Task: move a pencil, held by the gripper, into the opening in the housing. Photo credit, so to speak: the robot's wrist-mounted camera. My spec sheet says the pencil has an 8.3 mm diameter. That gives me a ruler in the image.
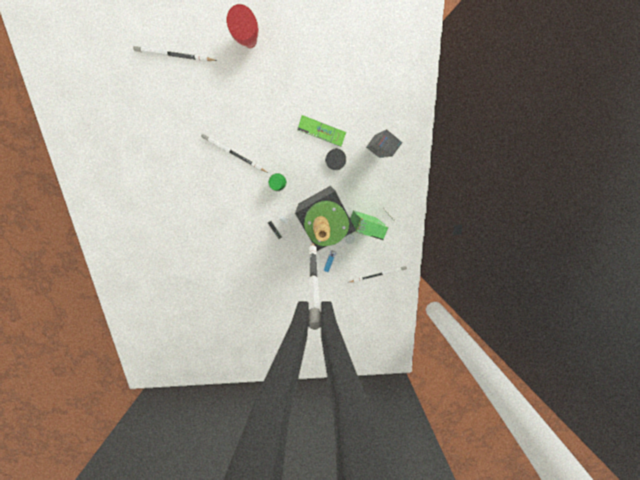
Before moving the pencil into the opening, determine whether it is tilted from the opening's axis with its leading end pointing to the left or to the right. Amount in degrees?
0°
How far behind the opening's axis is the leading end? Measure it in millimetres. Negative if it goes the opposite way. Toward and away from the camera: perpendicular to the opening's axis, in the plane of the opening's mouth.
-2
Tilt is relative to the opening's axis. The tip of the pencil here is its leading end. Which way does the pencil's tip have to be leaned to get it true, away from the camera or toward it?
Away
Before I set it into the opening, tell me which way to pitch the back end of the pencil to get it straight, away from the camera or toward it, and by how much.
Toward the camera by 4°
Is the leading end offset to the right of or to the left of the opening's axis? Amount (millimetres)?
left, 14 mm
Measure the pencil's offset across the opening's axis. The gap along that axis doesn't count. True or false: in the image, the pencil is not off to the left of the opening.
False
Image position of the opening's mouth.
[322, 234]
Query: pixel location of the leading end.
[312, 243]
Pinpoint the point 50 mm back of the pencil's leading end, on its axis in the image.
[313, 262]
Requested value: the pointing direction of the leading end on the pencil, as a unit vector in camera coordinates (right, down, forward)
[-0.04, -0.36, 0.93]
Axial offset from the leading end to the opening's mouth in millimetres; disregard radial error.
Hard to tell from this far: about 31 to 65 mm. A closer look would help.
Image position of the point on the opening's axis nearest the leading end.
[324, 244]
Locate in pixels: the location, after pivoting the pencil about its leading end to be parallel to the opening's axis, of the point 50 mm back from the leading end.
[312, 258]
